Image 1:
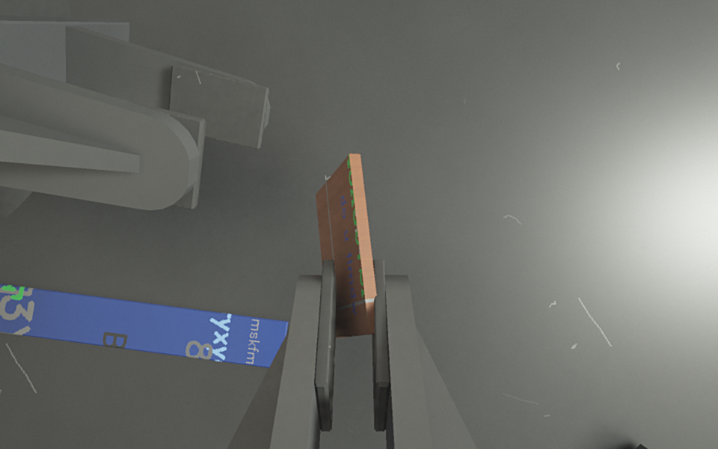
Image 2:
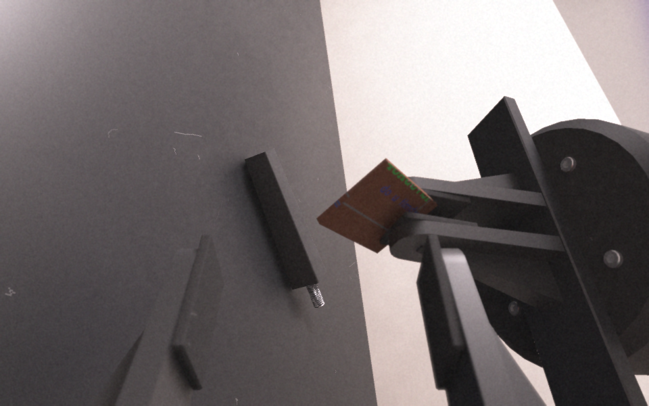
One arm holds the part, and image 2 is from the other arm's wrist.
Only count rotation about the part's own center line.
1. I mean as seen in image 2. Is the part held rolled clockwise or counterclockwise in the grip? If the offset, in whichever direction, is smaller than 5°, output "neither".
counterclockwise
